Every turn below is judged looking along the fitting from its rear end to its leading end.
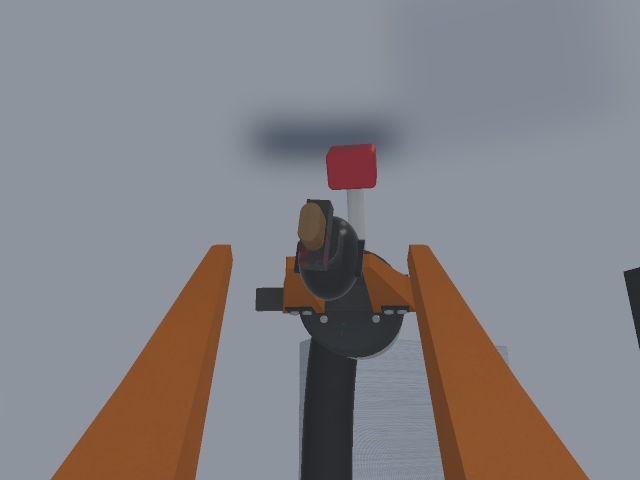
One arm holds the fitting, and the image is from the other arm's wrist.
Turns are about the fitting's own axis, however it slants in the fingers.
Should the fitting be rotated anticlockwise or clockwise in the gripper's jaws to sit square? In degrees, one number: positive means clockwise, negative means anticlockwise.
6
